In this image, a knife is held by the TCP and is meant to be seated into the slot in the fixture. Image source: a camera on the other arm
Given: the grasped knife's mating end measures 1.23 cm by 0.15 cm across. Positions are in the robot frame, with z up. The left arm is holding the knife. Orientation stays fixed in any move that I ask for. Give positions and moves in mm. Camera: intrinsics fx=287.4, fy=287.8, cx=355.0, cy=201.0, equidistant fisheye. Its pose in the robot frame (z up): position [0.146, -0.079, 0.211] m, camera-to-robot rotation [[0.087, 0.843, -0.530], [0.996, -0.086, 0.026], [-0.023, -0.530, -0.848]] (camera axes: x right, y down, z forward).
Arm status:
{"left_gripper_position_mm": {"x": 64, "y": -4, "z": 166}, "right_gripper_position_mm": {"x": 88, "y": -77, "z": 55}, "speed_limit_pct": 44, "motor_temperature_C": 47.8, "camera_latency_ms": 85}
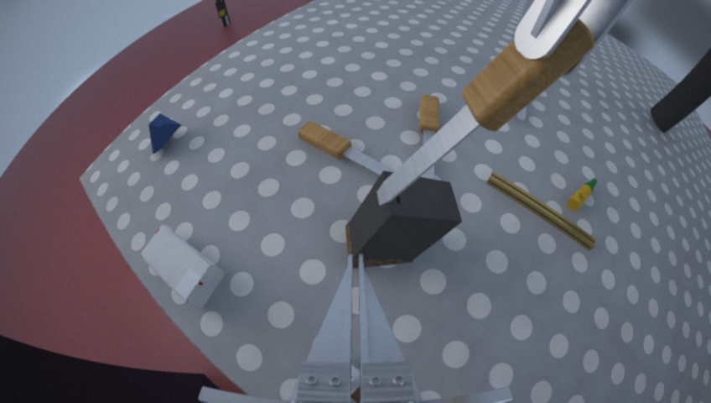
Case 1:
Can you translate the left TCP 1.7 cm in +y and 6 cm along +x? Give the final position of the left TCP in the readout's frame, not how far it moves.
{"x": 124, "y": 13, "z": 166}
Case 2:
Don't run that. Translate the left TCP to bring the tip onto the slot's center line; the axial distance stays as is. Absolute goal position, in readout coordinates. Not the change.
{"x": 58, "y": 8, "z": 161}
